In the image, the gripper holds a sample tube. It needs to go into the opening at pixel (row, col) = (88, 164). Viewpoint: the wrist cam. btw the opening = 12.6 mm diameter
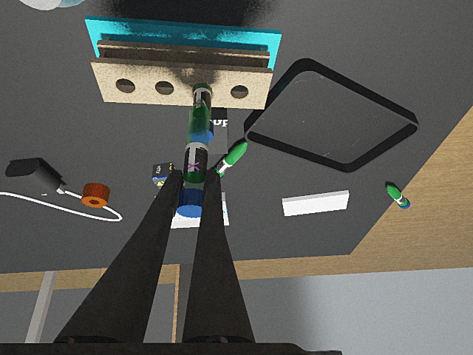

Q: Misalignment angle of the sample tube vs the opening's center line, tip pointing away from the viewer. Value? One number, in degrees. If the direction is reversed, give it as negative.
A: -2
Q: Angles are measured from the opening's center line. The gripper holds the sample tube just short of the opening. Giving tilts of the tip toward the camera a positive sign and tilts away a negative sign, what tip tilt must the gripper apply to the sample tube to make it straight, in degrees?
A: -2°
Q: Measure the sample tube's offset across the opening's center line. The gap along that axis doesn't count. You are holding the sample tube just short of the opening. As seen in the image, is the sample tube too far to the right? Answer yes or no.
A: Yes
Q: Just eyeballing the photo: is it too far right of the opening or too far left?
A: It's too far right.
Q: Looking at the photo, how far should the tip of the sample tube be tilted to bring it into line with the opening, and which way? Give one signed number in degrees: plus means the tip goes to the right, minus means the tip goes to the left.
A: -2°
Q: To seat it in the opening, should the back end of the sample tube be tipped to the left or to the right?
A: right
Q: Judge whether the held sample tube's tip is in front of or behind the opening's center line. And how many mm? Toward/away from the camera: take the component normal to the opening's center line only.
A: 18.9 mm in front
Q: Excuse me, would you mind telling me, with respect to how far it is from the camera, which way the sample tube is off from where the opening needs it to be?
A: Too near the camera
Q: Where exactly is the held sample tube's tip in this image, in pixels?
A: [200, 100]
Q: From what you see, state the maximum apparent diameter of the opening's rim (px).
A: 19
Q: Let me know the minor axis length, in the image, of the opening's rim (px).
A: 14
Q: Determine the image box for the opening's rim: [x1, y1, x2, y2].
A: [155, 81, 173, 95]
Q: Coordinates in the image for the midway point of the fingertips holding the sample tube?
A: [194, 176]
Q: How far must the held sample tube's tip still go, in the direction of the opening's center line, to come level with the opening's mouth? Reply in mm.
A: 26.4 mm
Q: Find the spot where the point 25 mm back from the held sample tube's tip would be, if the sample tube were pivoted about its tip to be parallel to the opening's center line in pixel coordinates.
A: [199, 132]
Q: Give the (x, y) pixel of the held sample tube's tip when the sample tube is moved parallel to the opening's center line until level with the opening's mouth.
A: [201, 71]
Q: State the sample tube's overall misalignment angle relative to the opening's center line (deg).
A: 3
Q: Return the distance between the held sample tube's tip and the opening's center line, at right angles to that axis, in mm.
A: 29.8
